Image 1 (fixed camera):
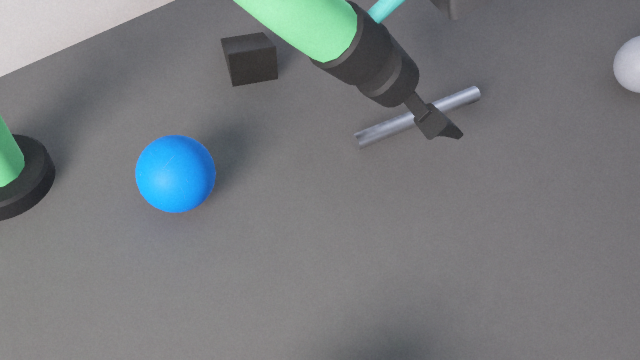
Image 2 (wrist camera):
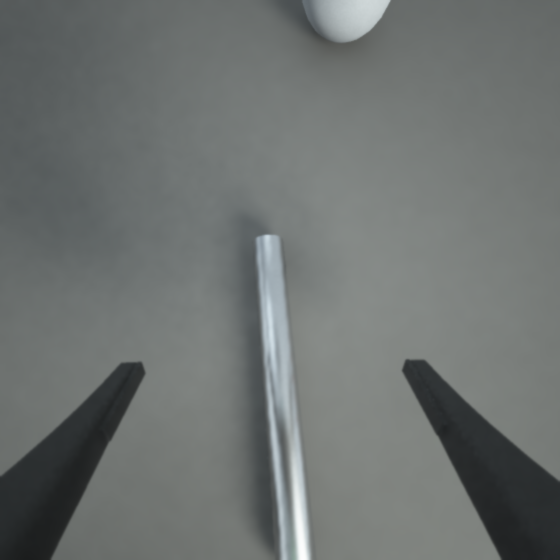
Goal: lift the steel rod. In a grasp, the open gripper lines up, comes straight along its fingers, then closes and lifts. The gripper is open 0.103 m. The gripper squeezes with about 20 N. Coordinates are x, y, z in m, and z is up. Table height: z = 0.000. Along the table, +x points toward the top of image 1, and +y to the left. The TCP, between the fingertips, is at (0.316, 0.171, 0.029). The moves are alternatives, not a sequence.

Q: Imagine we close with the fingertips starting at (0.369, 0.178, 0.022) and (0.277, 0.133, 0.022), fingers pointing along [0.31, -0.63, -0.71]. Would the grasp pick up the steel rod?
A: No

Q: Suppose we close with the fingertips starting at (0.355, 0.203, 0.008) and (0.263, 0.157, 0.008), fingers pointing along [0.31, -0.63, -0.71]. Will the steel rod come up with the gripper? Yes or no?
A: Yes

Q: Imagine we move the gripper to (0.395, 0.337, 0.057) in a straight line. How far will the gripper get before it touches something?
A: All the way

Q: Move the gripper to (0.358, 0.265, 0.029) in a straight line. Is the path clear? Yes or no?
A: Yes

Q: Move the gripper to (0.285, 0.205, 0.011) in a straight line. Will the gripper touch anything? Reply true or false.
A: false

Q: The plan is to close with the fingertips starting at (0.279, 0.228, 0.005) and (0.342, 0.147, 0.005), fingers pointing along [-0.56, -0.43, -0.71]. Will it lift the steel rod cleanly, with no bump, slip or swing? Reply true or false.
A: false

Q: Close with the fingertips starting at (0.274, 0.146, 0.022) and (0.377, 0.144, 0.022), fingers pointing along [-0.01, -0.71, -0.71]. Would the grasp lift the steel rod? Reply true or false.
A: false

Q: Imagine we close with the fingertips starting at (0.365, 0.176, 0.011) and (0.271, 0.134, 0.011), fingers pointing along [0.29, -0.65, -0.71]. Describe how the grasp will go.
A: It's held firmly, and lifts cleanly.

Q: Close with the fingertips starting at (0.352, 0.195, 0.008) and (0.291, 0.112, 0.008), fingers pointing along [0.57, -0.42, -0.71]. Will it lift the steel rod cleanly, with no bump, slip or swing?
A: No.

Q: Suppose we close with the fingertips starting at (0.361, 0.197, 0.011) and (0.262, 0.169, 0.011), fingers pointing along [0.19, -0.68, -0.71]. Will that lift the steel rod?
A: Yes

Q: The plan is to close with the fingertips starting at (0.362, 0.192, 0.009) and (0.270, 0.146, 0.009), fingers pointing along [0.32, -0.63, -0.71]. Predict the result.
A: It's held firmly, and lifts cleanly.

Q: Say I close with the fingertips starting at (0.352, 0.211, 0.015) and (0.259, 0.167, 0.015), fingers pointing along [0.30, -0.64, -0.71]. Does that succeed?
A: No

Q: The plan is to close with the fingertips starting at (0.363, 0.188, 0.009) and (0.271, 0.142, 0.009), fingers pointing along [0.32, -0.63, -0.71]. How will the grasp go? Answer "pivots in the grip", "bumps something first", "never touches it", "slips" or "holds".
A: holds

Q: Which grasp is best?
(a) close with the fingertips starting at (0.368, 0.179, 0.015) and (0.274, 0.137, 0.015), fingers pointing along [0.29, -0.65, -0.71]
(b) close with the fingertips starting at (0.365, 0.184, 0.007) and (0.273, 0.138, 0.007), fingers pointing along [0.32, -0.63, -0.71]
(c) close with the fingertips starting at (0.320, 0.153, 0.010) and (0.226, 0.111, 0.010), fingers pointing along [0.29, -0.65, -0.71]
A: (b)
